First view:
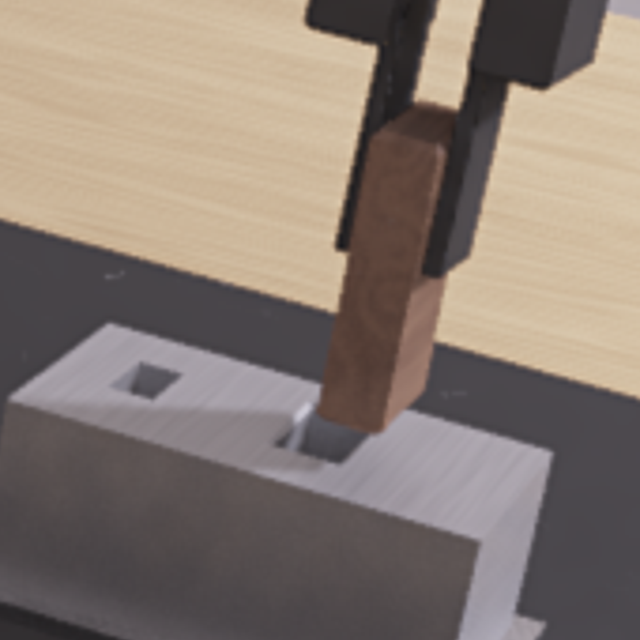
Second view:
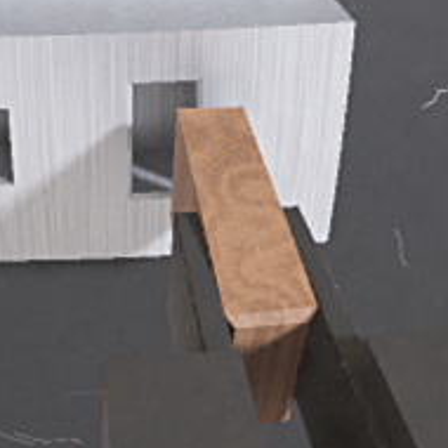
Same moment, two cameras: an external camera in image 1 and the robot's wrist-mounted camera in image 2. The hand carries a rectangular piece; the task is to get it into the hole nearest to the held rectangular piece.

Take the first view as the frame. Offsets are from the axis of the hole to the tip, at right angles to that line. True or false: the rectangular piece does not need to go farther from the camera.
False
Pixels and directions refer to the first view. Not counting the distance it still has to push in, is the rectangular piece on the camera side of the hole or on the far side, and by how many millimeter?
On the camera side, 2 mm.
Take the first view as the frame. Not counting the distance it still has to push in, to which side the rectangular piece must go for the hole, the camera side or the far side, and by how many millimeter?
To the far side, 2 mm.
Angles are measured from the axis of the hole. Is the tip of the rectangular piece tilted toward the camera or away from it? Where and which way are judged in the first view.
away
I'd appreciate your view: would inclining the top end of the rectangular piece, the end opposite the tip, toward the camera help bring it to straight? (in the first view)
No
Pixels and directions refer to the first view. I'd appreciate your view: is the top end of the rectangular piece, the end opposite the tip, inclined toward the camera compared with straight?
Yes
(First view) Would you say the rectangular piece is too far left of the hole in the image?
No
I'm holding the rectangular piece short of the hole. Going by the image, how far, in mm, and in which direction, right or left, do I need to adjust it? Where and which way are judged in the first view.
6 mm, left
